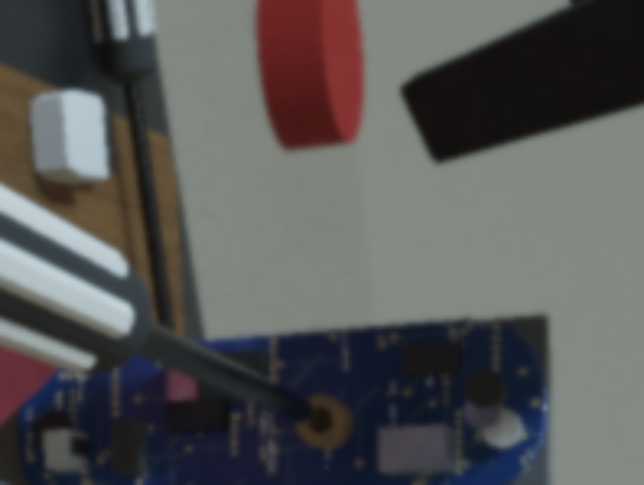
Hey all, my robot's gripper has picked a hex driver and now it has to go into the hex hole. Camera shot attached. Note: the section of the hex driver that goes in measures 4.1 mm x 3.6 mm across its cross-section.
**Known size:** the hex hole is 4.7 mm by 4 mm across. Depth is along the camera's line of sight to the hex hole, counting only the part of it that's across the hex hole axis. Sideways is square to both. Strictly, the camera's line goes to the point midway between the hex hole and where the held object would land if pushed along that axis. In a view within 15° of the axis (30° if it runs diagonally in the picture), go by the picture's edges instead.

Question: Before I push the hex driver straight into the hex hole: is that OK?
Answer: Yes. It's lined up and straight, so push it straight in.
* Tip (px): [301, 410]
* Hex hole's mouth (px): [319, 420]
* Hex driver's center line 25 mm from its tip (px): [256, 389]
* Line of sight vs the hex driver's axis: 16°
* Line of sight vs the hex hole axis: 15°
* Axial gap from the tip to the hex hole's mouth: 12 mm
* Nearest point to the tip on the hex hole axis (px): [300, 411]
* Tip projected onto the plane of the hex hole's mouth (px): [320, 419]
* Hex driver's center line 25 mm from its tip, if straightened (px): [255, 390]
